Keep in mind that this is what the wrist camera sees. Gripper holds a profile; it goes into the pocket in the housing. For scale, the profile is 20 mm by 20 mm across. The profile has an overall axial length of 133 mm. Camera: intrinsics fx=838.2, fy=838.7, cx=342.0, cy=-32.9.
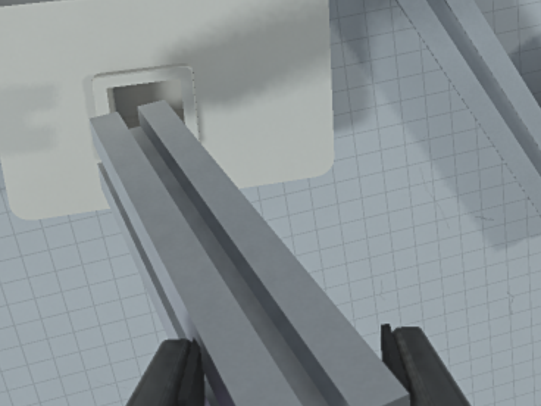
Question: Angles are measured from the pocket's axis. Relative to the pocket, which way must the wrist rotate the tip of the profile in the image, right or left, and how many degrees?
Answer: Right, 11.9 degrees
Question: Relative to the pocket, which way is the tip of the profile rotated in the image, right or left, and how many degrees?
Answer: Left, 11.9 degrees
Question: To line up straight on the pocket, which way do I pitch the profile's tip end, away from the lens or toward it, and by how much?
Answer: Toward the lens, 11.0°
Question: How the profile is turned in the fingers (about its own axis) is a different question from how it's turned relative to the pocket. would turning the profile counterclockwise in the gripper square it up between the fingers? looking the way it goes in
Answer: no
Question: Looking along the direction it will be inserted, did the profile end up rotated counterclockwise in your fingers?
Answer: Yes
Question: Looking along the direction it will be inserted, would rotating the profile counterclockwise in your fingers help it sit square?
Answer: No
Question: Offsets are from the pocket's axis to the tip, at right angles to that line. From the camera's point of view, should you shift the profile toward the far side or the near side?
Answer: The far side
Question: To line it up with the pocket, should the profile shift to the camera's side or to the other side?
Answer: the other side
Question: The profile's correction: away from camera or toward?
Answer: Away from the camera.
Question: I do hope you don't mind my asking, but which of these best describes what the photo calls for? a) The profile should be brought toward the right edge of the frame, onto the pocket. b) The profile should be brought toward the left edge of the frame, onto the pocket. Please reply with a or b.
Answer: a
